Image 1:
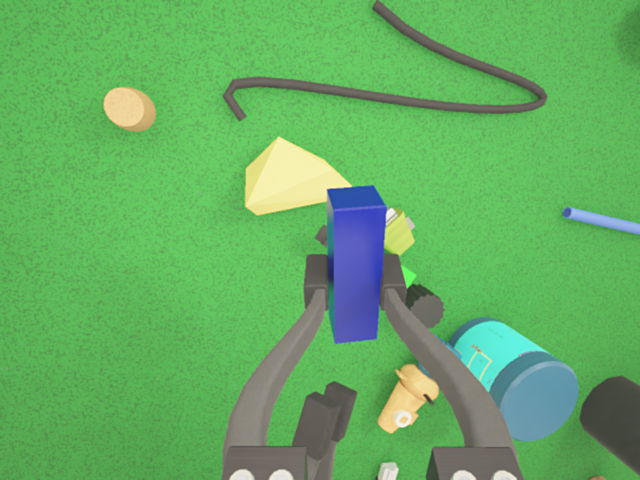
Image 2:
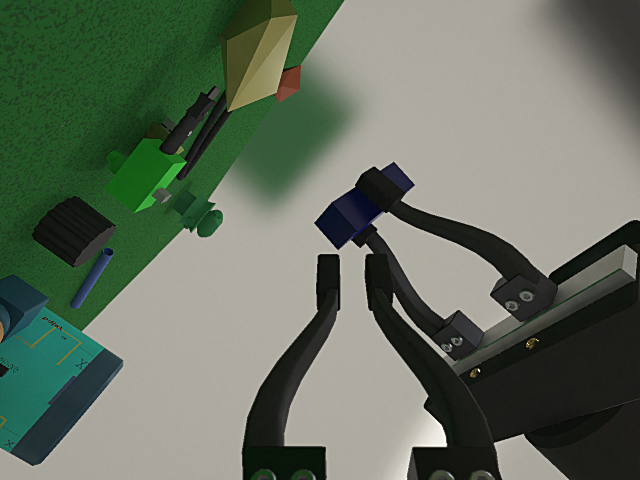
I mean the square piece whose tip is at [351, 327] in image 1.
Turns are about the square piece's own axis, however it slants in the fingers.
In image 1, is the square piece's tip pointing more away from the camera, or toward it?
away

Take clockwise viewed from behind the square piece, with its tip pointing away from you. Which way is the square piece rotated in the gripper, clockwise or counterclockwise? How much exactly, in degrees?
8.3° counterclockwise

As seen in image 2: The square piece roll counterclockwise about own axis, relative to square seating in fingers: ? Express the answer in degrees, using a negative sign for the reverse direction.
-8.3
